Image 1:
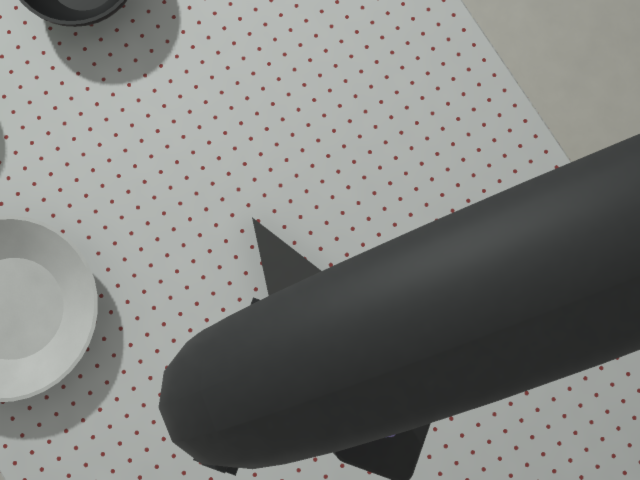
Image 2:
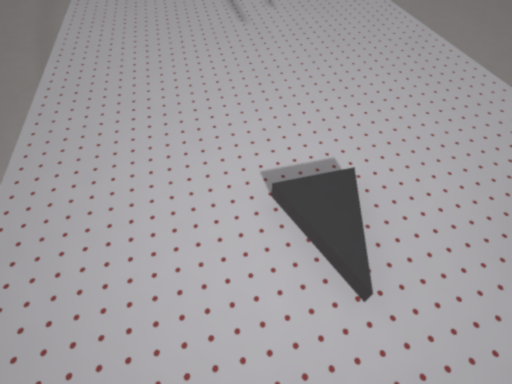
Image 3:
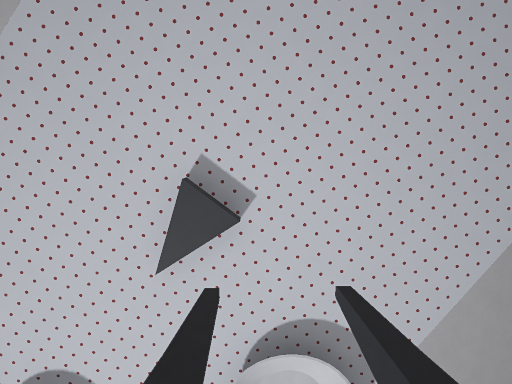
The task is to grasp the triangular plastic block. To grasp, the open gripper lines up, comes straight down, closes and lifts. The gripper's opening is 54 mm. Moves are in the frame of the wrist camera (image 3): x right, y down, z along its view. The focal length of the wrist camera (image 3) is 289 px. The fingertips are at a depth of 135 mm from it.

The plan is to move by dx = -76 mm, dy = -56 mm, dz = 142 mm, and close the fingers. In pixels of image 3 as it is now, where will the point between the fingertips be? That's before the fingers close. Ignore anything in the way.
[187, 182]

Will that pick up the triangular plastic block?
No.

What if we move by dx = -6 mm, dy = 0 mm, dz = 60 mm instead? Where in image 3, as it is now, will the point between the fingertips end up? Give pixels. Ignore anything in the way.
[261, 261]

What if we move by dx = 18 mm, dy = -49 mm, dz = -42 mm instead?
[343, 184]

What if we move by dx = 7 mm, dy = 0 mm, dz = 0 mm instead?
[293, 291]

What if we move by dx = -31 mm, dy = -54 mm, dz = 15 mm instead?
[215, 177]

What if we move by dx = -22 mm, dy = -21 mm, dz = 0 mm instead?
[231, 247]

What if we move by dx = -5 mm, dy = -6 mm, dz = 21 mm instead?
[264, 268]

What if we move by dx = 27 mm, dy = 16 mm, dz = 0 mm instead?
[334, 326]

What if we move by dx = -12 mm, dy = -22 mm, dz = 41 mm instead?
[253, 231]
